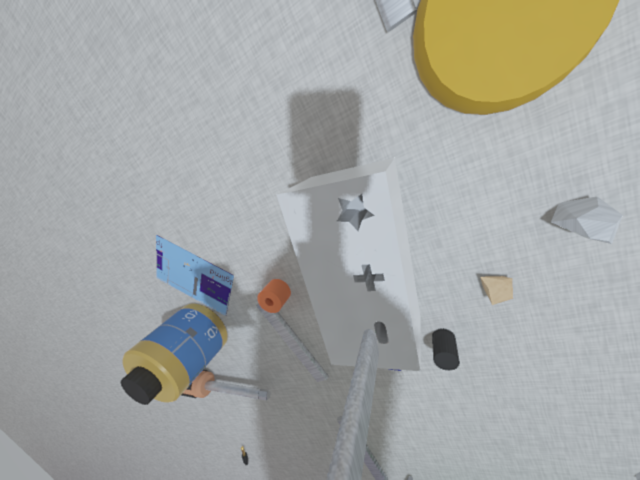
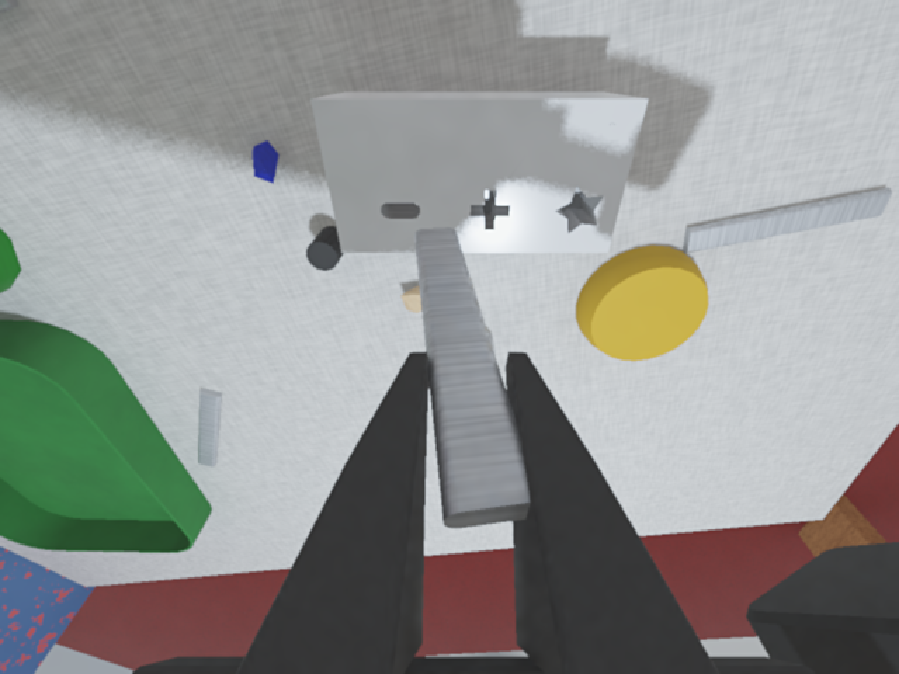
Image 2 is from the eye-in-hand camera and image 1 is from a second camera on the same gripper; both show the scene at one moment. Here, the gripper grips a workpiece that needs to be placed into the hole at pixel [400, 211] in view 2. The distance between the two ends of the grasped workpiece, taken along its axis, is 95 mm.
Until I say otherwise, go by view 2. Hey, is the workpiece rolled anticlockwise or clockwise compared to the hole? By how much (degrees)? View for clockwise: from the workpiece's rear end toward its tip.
0°
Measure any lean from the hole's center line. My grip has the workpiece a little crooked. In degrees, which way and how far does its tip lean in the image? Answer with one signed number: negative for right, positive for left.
9°
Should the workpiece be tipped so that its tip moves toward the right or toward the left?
Its tip should move toward the right.
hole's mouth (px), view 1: [381, 333]
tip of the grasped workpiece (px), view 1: [371, 343]
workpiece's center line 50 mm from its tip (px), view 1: [349, 457]
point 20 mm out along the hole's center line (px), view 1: [376, 362]
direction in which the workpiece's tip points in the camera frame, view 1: [0.28, -0.26, 0.92]
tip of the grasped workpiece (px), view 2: [435, 235]
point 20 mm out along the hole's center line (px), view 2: [393, 229]
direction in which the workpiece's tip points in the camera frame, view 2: [-0.14, -0.64, 0.76]
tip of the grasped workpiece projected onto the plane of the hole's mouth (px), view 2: [438, 214]
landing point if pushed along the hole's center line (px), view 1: [378, 310]
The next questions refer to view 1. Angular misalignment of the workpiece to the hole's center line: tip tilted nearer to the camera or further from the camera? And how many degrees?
further, 9°
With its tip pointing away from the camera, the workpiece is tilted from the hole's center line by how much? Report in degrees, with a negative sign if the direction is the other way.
+9
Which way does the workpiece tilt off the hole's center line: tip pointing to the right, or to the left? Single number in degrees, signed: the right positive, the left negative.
-1
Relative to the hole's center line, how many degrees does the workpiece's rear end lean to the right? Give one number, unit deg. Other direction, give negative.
+1
